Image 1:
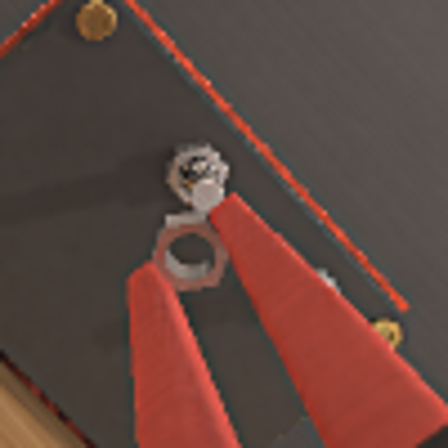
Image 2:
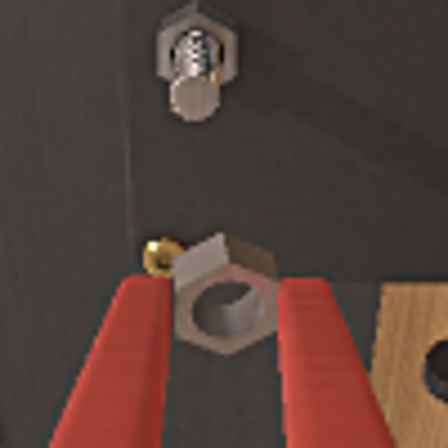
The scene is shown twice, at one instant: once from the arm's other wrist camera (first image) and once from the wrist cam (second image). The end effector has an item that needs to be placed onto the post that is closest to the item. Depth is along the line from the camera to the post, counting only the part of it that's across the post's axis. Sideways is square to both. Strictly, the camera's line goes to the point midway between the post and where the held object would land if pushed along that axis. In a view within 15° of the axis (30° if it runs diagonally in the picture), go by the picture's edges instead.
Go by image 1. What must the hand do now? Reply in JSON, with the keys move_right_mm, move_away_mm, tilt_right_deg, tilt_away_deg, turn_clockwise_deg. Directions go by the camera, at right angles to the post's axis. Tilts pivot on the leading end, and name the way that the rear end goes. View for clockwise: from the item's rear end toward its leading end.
{"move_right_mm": 4.9, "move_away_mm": 4.2, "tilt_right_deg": 8, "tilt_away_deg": 2, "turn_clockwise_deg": 0}
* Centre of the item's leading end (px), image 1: (191, 243)
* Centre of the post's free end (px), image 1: (207, 196)
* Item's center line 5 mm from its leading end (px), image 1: (190, 256)
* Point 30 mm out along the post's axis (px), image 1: (235, 256)
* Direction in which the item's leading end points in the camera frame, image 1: [0.22, -0.33, 0.92]
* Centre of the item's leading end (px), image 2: (221, 277)
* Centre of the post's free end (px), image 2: (194, 98)
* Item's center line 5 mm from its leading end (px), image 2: (227, 309)
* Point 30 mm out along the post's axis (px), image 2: (186, 227)
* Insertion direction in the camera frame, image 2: [0.01, -0.56, 0.83]
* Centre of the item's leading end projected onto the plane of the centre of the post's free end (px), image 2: (223, 142)
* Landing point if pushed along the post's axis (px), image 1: (170, 186)
